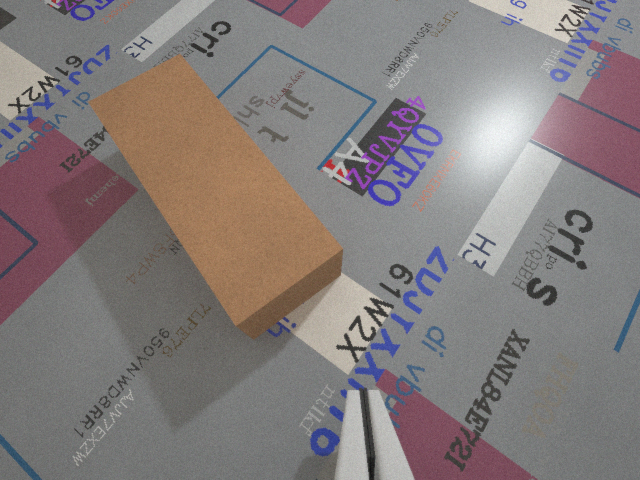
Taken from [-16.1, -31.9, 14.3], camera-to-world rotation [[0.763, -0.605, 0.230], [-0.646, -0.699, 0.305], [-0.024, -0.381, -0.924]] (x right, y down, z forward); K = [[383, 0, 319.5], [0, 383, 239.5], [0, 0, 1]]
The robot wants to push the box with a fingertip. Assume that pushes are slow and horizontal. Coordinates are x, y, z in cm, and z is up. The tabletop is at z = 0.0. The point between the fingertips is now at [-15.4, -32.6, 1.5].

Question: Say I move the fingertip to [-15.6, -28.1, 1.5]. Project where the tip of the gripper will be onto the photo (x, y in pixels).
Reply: [267, 295]

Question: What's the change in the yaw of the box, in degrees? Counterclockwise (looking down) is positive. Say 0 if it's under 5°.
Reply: 0

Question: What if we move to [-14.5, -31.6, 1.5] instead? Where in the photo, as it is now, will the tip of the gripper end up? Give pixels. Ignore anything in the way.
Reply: [362, 356]

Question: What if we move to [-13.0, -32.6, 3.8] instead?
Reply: [434, 339]
